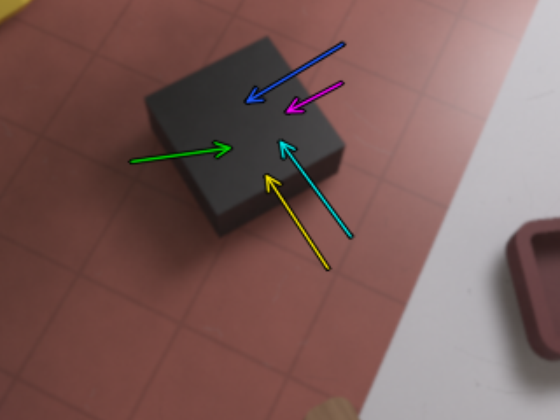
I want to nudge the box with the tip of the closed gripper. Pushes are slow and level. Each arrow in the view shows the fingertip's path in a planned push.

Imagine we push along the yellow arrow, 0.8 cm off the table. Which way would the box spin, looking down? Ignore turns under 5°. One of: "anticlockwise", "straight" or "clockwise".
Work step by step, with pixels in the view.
The push goes from (328, 268) to (266, 176).
In the view, it goes mostly up.
The center of mass is at (243, 136). Projected to the push's height, it's at (243, 143).
The push's line passes through the center of mass.
Pushing up, through the center of mass, slides it with almost no turn.
Answer: straight
